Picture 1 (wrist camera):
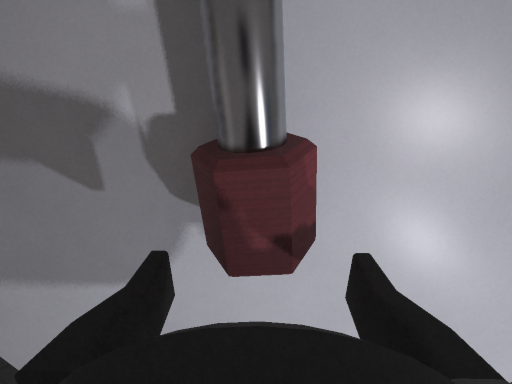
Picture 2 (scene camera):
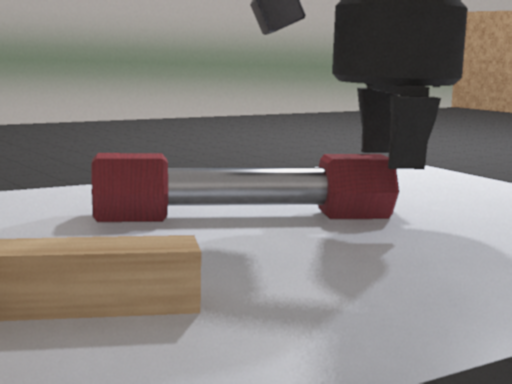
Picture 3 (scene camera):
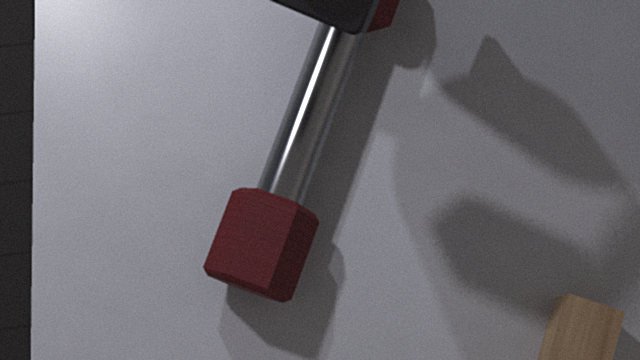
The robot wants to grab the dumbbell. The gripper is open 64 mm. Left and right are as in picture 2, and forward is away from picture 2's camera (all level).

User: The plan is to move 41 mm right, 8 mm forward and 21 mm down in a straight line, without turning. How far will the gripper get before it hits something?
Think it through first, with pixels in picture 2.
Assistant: Path of the gripper's tip: [390, 160] to [448, 191]
Height above the table: 37 mm to 16 mm
Nothing is in the way.
Answer: All the way
